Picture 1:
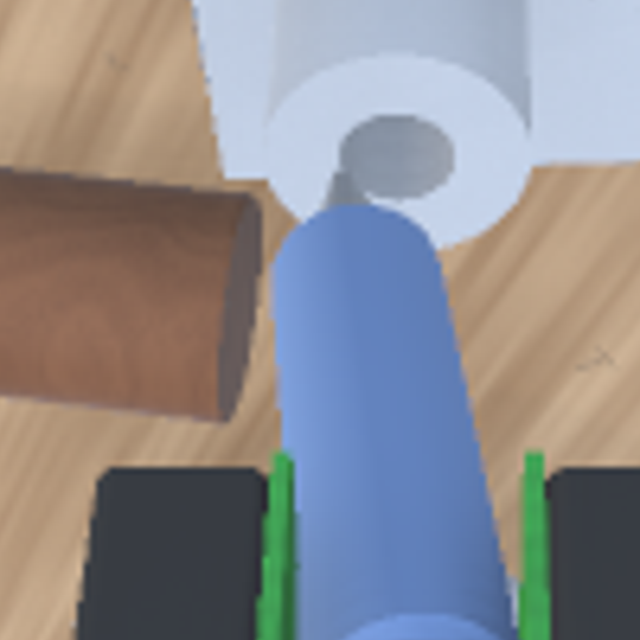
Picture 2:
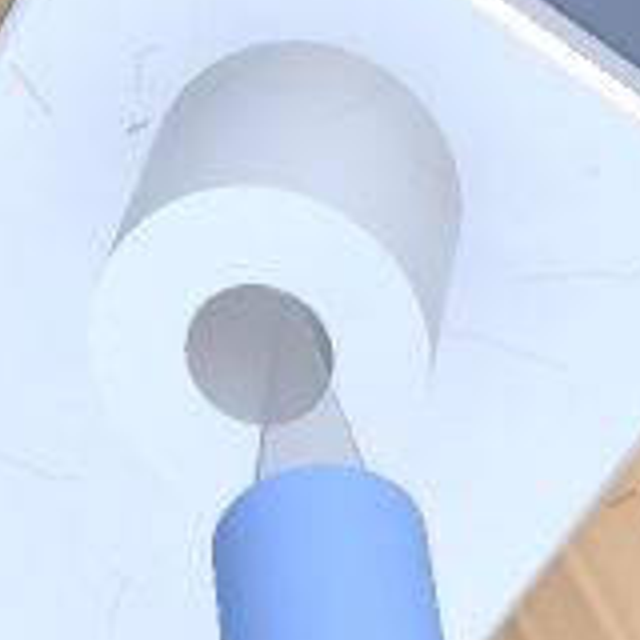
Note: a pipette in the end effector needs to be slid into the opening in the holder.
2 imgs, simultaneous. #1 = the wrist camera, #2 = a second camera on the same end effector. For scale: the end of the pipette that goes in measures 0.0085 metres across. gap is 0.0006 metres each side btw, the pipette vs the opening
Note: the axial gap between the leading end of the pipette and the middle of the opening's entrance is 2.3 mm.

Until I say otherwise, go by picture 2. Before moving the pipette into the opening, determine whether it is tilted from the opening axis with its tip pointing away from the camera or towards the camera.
towards
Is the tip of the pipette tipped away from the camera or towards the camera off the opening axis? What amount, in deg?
12° towards
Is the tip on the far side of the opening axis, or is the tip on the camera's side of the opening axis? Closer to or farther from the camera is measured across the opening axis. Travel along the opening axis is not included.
camera's side
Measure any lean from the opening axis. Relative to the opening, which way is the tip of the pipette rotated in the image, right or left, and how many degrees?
Left, 16 degrees
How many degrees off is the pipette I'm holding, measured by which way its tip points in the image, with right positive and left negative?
-16°
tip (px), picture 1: (342,178)
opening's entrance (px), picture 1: (397,157)
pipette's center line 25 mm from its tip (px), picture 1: (361,315)
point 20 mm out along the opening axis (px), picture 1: (392,331)
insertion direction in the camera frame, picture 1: [0.00, -0.82, 0.58]
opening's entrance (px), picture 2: (259,356)
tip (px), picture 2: (290,318)
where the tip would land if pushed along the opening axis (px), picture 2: (294,301)
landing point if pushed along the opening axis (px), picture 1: (343,160)
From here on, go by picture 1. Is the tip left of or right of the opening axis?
left
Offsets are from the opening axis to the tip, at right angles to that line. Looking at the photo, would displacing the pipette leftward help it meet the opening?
No
